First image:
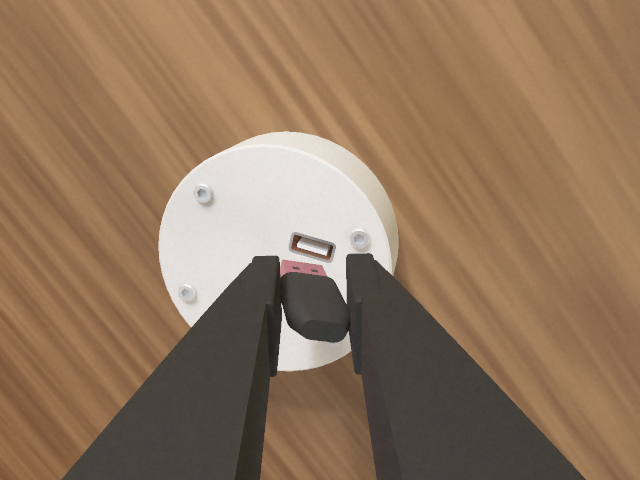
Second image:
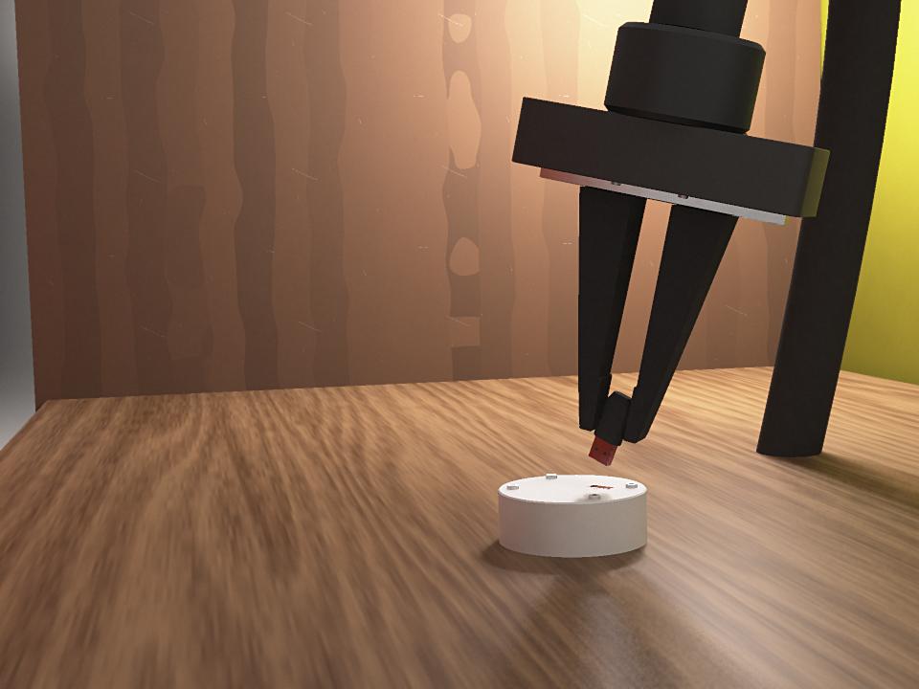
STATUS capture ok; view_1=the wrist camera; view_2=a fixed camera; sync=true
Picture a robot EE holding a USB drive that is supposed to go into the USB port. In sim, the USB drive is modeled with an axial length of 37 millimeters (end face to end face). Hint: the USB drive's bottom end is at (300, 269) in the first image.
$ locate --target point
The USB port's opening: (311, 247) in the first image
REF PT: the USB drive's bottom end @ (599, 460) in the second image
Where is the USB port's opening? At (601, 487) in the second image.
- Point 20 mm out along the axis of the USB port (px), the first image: (296, 271)
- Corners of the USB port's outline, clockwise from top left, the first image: (294, 234), (333, 245), (329, 260), (290, 249)
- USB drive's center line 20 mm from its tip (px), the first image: (312, 299)
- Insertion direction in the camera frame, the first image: [0.20, -0.31, 0.93]
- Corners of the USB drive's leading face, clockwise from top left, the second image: (587, 456), (592, 455), (610, 465), (606, 466)
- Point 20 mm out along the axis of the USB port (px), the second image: (600, 448)
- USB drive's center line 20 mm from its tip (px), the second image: (612, 425)
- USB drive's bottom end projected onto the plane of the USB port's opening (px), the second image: (599, 487)
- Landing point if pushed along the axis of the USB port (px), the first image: (311, 252)

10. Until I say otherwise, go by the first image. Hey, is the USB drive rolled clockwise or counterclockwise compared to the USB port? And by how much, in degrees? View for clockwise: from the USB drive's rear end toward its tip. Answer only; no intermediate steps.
0 deg

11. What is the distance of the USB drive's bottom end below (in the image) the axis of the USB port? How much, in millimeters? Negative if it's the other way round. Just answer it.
2

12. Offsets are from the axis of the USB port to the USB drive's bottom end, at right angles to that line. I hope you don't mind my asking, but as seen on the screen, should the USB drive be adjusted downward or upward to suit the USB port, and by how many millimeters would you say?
Upward, 2 mm

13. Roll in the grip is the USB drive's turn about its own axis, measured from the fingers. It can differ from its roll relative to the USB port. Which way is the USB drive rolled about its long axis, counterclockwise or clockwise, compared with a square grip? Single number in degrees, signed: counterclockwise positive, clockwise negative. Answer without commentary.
-14

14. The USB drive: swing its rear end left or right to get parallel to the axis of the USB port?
Left

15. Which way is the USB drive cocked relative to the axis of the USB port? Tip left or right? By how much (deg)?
22 deg left

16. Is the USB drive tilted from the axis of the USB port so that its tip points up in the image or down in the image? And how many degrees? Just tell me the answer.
1 deg up

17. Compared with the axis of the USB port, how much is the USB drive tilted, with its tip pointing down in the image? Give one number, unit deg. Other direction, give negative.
-1

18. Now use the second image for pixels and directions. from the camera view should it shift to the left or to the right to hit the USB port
to the right

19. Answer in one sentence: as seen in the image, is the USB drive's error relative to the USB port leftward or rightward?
Its error is leftward.

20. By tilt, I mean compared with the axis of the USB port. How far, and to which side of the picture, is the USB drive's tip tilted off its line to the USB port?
20° to the left

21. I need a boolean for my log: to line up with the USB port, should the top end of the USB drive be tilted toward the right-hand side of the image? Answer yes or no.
no
